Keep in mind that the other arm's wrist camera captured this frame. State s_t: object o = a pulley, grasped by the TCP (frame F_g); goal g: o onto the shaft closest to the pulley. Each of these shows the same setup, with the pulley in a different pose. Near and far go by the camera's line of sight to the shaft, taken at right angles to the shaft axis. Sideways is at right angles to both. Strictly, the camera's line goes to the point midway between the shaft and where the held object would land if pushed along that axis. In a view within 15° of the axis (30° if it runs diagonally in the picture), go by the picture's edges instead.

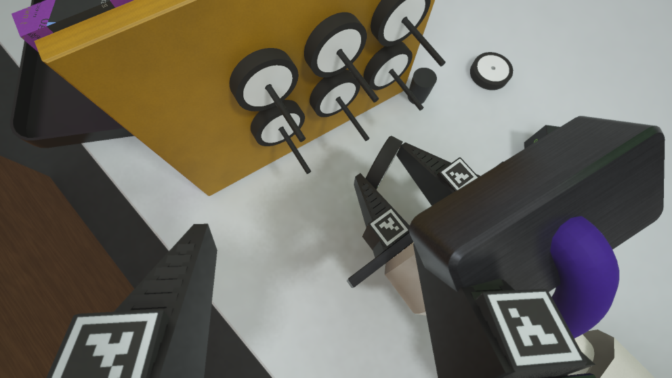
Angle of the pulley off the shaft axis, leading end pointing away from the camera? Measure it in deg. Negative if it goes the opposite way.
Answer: -12
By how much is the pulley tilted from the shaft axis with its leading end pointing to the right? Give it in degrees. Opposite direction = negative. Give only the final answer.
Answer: -26
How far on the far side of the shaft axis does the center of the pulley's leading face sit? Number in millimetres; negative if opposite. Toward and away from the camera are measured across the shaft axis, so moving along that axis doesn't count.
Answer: -5
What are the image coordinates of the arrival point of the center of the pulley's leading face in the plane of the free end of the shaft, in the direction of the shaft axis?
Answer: (361, 140)

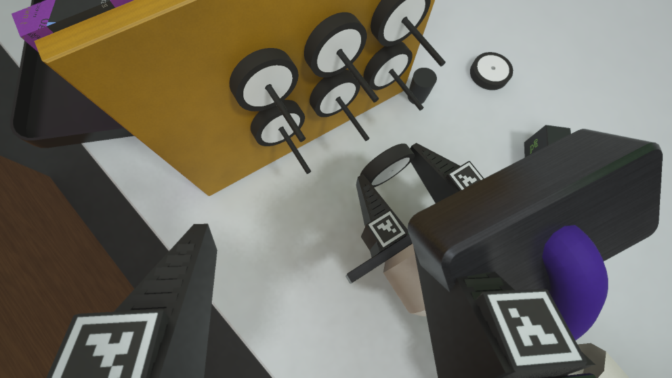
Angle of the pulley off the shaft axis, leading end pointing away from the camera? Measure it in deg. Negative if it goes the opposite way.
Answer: 0
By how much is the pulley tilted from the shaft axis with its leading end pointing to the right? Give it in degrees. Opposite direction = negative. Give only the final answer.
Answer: 0
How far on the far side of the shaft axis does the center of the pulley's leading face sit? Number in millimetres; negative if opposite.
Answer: 0
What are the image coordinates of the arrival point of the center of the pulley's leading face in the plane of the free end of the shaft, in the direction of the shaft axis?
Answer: (367, 139)

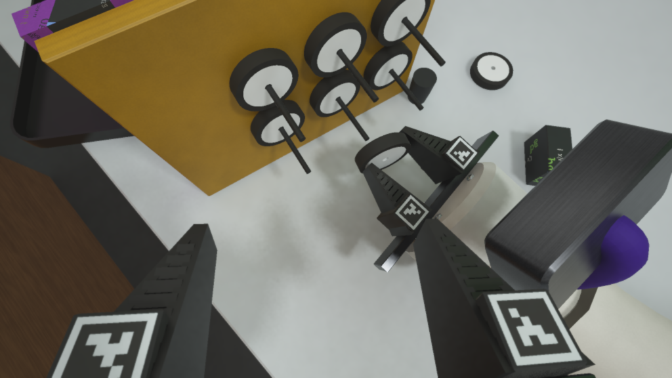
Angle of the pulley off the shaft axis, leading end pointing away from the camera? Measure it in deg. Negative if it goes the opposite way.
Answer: +3
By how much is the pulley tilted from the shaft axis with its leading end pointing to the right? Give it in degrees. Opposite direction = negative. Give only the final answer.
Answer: +8
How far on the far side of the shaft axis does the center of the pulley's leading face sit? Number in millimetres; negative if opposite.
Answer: +1
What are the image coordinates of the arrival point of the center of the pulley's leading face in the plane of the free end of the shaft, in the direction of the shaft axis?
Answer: (371, 137)

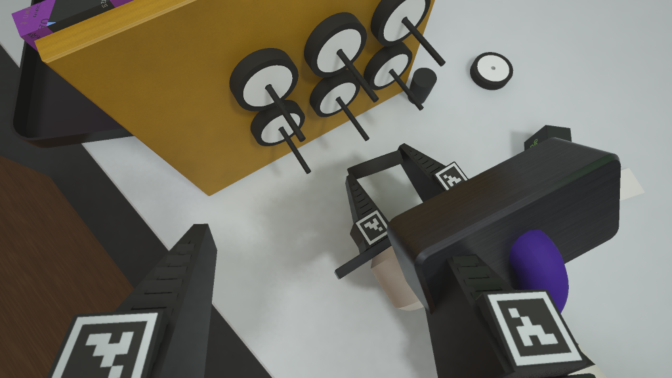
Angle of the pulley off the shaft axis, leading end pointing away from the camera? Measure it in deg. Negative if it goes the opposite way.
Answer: -15
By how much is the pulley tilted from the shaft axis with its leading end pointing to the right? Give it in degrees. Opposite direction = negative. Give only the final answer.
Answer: +16
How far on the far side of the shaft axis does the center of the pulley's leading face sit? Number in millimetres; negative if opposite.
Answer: +3
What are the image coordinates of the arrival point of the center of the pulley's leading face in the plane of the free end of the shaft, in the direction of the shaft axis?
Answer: (362, 144)

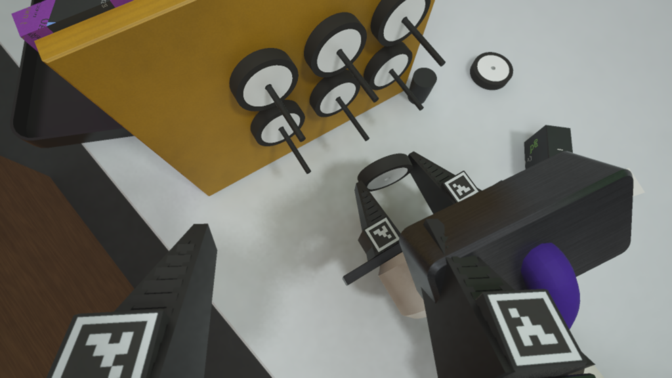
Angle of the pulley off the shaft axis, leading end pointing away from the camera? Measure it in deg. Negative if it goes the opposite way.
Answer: +5
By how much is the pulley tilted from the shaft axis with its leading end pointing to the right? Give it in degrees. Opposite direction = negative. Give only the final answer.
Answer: +10
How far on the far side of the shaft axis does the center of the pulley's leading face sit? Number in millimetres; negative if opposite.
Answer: +8
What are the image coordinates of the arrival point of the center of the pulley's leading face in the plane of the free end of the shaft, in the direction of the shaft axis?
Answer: (366, 145)

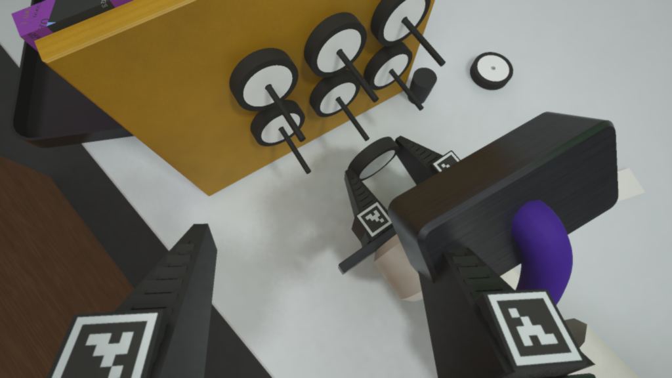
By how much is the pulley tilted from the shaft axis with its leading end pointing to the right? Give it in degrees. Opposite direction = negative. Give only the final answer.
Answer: -3
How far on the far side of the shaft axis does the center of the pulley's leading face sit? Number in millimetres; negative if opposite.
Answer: +3
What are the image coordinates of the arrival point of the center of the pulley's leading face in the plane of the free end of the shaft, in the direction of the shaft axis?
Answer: (362, 145)
